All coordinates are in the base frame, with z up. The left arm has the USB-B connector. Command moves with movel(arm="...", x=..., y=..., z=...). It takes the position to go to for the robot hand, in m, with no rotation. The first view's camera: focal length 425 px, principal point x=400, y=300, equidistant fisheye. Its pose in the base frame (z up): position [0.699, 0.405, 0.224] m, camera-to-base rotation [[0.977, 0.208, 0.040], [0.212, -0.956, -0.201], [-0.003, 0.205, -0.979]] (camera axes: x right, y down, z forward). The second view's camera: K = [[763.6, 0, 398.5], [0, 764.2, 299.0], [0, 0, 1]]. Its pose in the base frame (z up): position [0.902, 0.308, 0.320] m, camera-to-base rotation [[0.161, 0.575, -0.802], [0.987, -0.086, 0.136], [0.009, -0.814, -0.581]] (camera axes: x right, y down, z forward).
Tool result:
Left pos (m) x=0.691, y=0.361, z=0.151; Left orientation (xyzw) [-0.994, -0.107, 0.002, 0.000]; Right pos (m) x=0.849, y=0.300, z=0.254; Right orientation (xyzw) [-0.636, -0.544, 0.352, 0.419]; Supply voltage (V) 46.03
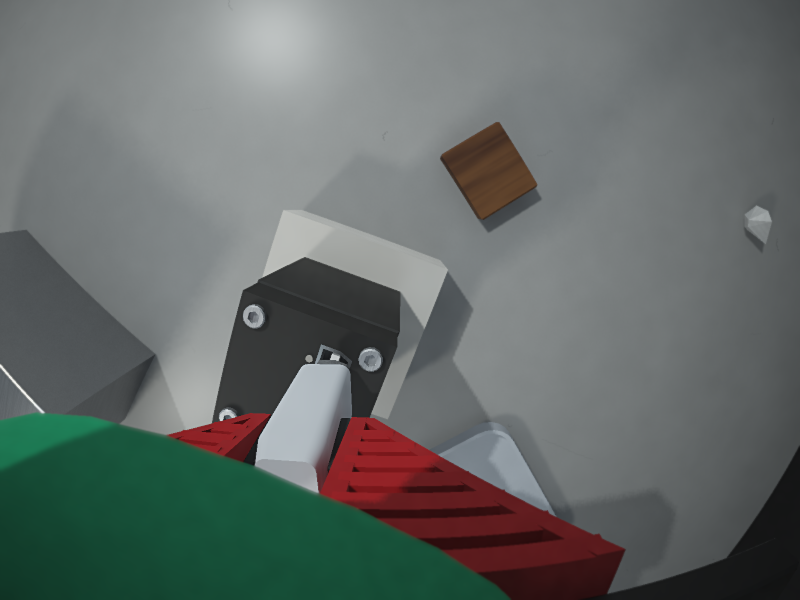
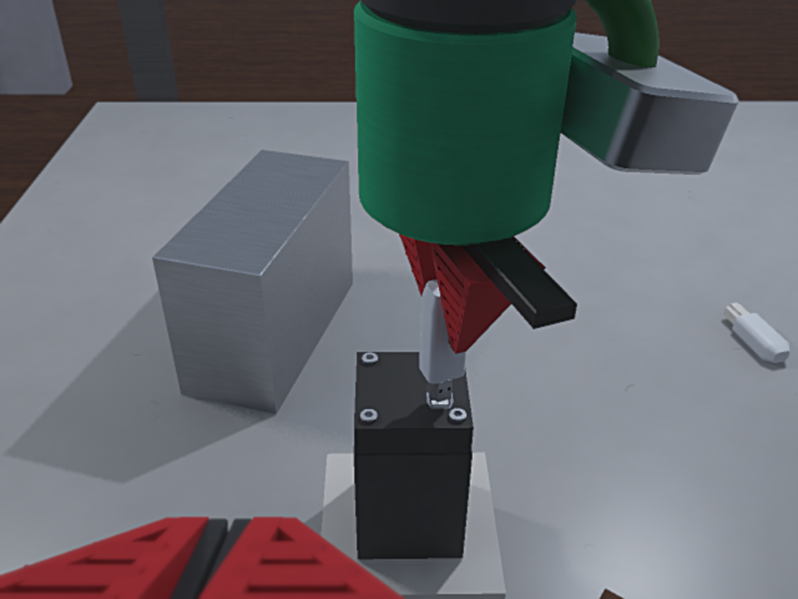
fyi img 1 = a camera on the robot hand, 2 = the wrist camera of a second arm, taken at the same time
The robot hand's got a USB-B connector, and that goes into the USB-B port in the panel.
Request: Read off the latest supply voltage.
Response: 46.03 V

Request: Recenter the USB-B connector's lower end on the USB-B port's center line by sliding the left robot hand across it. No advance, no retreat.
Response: movel(arm="left", x=0.690, y=0.361, z=0.151)
